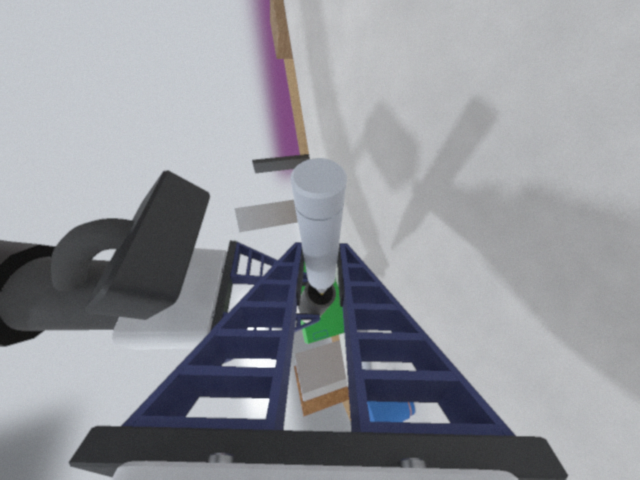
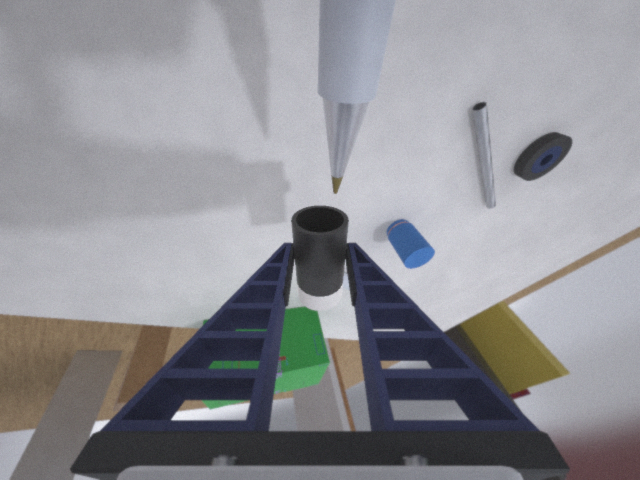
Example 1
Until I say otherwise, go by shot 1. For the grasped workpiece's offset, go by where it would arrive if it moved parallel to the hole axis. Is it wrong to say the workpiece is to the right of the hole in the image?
Yes
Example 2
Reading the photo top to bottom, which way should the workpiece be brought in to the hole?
Toward the top
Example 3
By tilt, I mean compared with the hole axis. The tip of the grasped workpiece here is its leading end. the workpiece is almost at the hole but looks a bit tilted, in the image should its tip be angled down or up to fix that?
its tip should be angled down.
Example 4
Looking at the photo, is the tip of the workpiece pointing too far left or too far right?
It's pointing too far right.
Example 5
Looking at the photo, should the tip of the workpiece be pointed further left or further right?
It should be pointed further left.
